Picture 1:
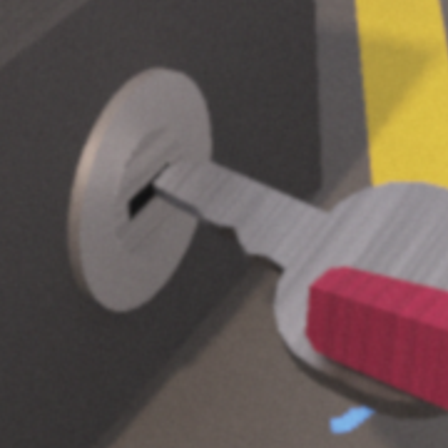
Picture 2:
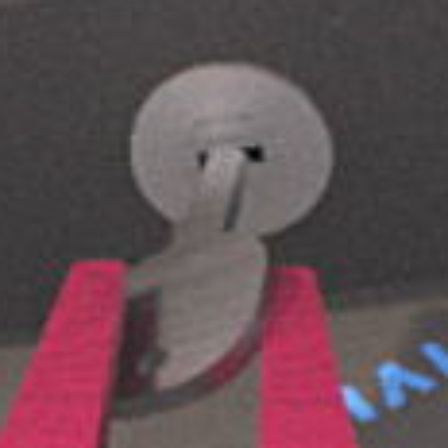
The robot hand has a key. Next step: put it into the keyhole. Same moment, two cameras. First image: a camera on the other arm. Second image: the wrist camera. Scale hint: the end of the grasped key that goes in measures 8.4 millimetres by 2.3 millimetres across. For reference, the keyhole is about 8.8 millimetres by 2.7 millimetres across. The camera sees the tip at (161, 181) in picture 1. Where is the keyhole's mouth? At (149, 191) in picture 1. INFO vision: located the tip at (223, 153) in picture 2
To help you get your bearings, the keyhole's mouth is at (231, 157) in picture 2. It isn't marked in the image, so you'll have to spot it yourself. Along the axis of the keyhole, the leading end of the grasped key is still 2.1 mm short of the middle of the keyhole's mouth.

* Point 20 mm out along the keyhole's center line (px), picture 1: (309, 233)
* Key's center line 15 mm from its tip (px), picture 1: (271, 231)
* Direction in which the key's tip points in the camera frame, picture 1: [-0.82, -0.32, 0.47]
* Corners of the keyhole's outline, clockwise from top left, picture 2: (197, 153), (261, 144), (265, 161), (201, 169)
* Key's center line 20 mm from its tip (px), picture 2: (195, 252)
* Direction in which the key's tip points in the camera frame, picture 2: [0.13, -0.65, 0.75]
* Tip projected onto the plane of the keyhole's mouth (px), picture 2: (224, 144)
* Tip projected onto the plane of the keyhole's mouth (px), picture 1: (145, 177)
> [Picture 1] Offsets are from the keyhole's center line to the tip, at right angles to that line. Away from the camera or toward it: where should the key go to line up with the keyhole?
Away from it
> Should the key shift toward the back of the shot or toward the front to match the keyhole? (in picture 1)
Toward the back
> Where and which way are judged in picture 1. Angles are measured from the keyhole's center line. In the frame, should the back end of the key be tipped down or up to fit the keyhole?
up
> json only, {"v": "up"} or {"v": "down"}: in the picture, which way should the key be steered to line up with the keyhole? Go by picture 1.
{"v": "down"}
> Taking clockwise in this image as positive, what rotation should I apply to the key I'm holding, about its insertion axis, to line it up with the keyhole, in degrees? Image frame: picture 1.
+19°
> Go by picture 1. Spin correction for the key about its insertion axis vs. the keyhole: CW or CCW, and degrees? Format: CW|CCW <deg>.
CW 19
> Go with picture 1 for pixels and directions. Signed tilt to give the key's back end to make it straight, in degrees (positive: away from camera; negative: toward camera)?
+4°
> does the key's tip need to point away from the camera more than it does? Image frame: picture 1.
no
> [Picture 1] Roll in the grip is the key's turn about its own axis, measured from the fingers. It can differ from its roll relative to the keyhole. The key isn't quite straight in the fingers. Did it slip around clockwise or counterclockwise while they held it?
It slipped around counterclockwise, 31 degrees.
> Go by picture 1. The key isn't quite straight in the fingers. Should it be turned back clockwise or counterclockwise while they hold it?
It should be turned back clockwise, 31 degrees.
